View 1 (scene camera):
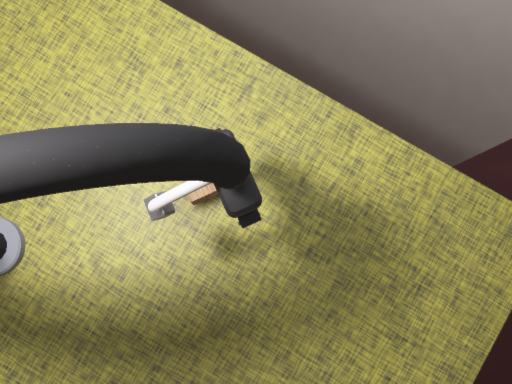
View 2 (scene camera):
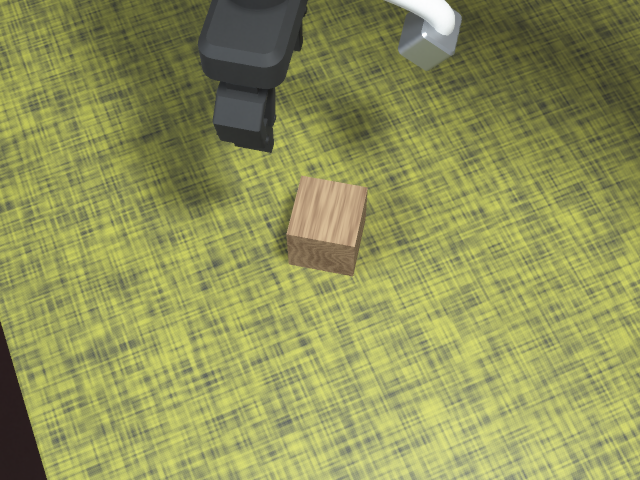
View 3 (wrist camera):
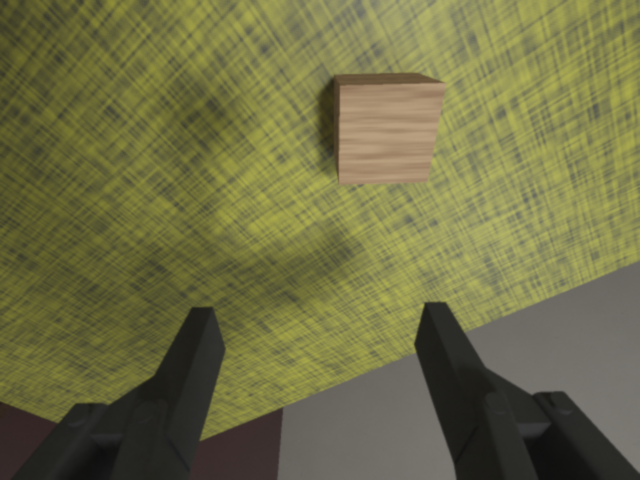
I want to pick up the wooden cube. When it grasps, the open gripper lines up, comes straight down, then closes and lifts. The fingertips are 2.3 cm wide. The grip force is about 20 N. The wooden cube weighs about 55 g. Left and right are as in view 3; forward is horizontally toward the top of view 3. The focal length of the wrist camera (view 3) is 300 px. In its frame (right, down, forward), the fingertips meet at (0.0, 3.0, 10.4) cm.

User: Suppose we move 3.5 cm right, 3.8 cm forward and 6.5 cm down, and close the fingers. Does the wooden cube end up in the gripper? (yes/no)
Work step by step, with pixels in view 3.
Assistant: Open fingertips: (318, 157) and (469, 154)
Their height above the table: 5.3 cm
Way in: clear.
Between the pads: nothing. They close 0.8 cm short of it.
Answer: no
